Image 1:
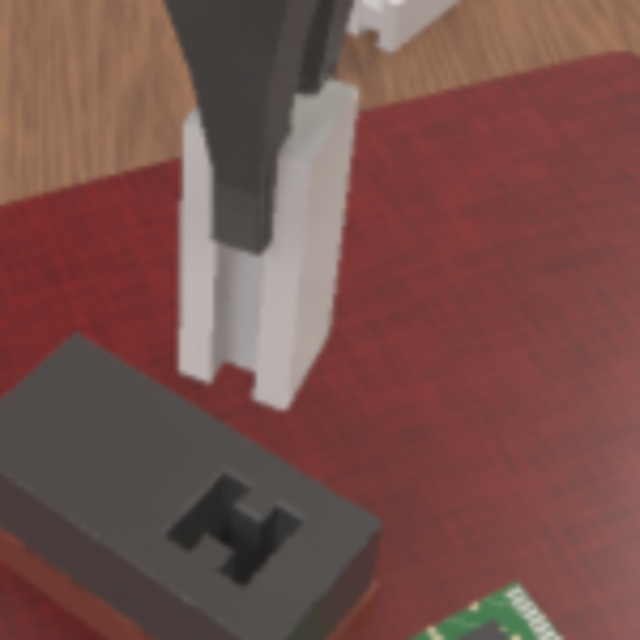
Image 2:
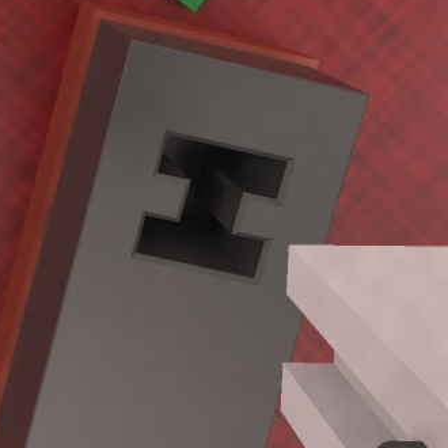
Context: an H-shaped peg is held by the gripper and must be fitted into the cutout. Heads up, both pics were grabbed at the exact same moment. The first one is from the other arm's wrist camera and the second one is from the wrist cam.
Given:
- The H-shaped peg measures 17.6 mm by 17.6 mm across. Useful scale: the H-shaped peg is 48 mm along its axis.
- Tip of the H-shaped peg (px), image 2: [371, 329]
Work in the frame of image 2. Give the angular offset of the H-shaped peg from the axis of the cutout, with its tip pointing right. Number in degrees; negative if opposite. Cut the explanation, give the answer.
+3
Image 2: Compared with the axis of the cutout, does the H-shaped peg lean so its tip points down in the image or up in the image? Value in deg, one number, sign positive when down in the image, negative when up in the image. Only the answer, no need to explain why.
+1
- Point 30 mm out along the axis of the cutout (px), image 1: [236, 428]
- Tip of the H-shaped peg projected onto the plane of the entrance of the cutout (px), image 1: [247, 536]
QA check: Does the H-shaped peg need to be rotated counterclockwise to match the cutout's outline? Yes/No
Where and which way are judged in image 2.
No
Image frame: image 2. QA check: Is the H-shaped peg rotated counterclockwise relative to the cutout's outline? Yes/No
Yes
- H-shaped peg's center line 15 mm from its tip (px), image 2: [435, 394]
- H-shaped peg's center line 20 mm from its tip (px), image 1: [262, 258]
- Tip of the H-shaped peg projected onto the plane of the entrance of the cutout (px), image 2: [220, 187]
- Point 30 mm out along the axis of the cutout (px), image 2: [283, 281]
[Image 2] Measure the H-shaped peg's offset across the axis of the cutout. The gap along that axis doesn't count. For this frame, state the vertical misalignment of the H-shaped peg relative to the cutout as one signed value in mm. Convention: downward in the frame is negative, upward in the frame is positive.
+3 mm
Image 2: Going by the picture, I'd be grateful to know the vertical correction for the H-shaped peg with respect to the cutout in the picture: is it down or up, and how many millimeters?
Down, 3 mm
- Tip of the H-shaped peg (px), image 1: [255, 352]
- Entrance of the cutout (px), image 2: [212, 208]
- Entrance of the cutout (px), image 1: [233, 525]
